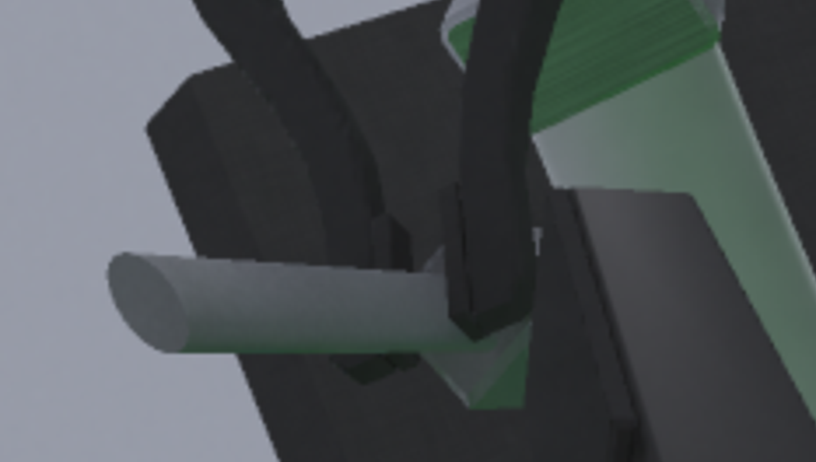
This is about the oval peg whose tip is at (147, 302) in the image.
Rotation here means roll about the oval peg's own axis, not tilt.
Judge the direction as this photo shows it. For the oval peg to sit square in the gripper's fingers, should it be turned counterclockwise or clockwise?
Clockwise
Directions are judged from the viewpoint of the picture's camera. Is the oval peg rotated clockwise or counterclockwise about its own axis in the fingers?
Counterclockwise
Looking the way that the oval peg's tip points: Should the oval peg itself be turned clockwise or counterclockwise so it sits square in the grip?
Counterclockwise
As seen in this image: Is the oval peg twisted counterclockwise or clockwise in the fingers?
Counterclockwise
